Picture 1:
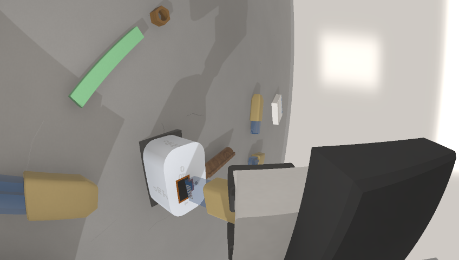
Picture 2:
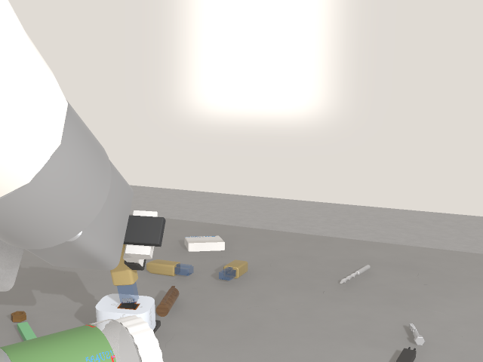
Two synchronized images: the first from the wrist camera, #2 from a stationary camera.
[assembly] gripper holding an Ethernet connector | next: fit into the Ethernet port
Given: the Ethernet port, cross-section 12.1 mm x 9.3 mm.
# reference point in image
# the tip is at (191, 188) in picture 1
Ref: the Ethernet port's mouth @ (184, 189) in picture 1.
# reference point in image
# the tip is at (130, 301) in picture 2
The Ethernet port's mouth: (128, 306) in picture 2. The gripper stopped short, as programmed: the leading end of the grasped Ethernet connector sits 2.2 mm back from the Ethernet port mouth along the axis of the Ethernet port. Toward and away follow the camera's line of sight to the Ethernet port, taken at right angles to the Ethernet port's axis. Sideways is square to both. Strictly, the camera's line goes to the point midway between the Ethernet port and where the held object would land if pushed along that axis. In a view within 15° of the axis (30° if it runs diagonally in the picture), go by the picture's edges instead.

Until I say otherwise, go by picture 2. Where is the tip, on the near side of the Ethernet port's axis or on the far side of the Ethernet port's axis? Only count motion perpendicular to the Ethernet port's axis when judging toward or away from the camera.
Far side
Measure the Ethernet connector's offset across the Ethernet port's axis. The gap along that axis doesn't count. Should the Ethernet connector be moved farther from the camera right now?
No
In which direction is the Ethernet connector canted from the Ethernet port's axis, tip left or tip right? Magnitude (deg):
8 deg right
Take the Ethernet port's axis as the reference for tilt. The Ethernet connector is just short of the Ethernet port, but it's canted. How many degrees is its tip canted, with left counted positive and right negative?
-8°
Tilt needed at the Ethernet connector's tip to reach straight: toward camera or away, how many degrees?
Away, 3°
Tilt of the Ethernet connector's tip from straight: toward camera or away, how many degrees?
Toward, 3°
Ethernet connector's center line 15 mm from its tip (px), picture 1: (212, 195)
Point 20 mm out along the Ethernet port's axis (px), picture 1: (213, 204)
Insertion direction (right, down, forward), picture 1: [-0.78, -0.15, 0.61]
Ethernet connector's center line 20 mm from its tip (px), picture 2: (124, 275)
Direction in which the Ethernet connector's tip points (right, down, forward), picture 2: [0.14, 0.96, 0.25]
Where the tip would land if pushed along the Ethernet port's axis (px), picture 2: (130, 303)
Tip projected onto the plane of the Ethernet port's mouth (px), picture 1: (188, 186)
